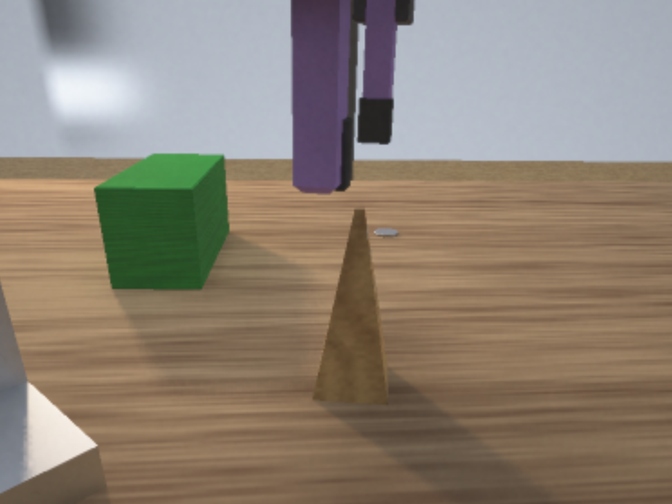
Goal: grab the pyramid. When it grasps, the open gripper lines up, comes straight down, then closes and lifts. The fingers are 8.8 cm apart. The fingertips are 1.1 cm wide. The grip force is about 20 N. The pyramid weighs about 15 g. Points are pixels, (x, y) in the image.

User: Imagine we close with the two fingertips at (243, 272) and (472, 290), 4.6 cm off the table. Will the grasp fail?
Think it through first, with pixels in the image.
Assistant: Way in: clear.
The fingers overlap it by 2.8 cm from their tips.
Width at the pads: 1.3 cm
Once gripped, the pads press on it about 10° from head-on.
Weight: about 15 g
Center of mass: (353, 338), 0.0 cm horizontally from the middle of where it's gripped
The pads can hold that.
Answer: No.
